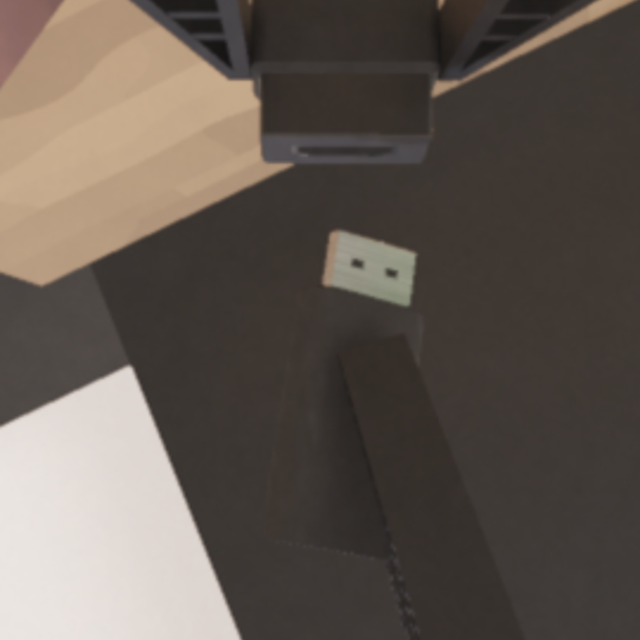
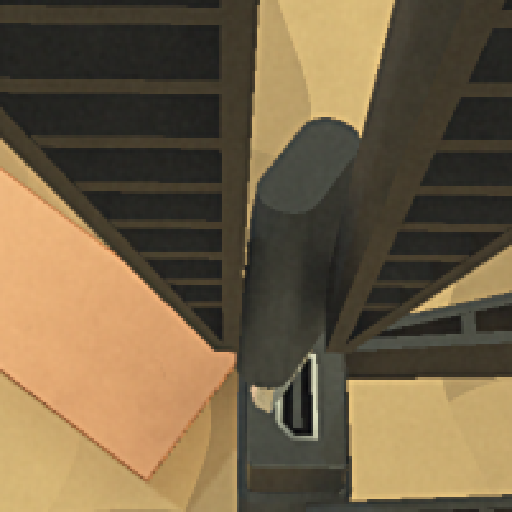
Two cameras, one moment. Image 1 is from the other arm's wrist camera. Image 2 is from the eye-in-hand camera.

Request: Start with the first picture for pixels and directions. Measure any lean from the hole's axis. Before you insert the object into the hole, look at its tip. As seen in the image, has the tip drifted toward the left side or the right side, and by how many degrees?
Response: The right side, 9 degrees
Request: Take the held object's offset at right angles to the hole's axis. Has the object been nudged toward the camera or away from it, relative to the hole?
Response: Away from it
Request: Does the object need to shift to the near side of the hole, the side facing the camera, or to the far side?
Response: near
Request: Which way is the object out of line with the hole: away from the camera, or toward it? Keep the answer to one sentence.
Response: It is out of line away from the camera.
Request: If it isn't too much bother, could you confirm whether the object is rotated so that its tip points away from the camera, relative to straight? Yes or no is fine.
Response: Yes
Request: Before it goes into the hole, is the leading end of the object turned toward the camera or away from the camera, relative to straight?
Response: away
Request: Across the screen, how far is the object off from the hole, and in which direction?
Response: 3.9 mm to the right
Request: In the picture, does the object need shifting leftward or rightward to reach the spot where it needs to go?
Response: It needs shifting leftward.
